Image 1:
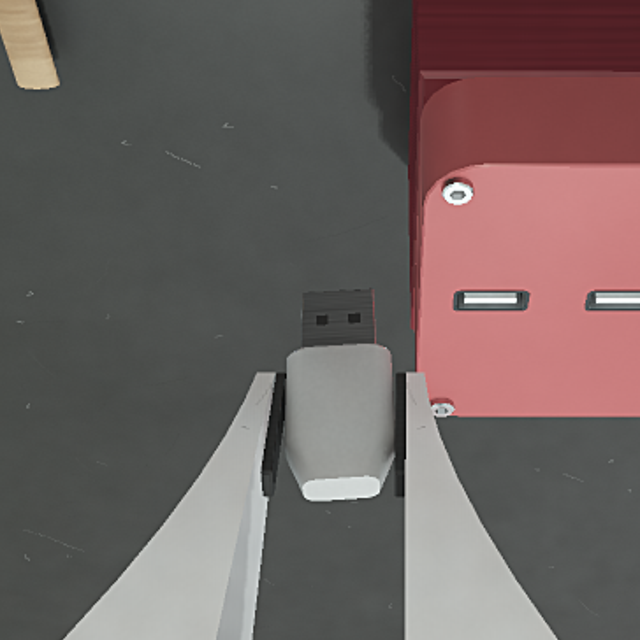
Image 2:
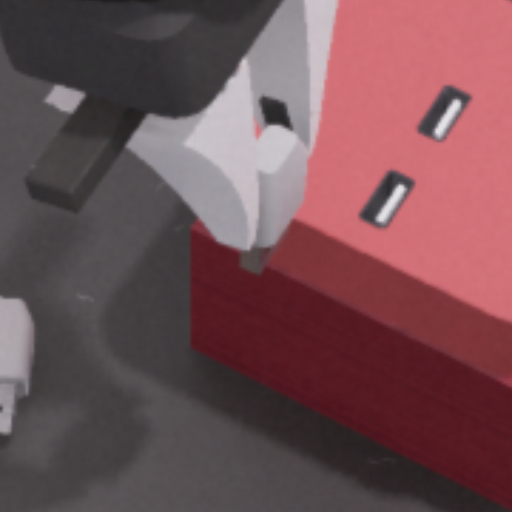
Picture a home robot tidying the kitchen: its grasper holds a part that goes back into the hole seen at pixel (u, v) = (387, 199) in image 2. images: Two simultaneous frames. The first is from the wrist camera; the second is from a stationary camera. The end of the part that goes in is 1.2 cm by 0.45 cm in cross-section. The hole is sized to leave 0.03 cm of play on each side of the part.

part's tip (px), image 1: [338, 297]
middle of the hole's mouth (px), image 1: [491, 301]
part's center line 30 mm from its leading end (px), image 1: [341, 471]
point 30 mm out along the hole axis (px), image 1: [505, 459]
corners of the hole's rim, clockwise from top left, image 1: [457, 292], [526, 292], [523, 309], [456, 309]
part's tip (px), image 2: [263, 249]
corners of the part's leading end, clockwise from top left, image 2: [268, 223], [288, 232], [259, 276], [238, 266]
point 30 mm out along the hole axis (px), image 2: [394, 113]
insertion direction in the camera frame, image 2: [-0.05, 0.63, 0.77]
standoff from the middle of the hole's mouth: 8.2 mm
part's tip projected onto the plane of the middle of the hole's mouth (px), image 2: [263, 272]
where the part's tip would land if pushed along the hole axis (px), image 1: [340, 258]
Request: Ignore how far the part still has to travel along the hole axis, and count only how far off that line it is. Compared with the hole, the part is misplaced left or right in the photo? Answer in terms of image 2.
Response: Left
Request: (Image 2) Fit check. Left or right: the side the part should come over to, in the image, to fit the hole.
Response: Right
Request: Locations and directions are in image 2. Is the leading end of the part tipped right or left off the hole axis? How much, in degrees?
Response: left, 1°
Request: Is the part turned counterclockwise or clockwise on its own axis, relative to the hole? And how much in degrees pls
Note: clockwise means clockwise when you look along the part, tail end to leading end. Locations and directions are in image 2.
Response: counterclockwise, 1°
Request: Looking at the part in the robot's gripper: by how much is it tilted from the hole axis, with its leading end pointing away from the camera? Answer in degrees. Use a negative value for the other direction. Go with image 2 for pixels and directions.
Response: -3
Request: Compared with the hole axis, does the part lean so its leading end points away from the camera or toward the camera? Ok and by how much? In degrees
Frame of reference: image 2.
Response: toward, 3°
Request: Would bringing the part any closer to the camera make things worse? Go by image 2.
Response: Yes
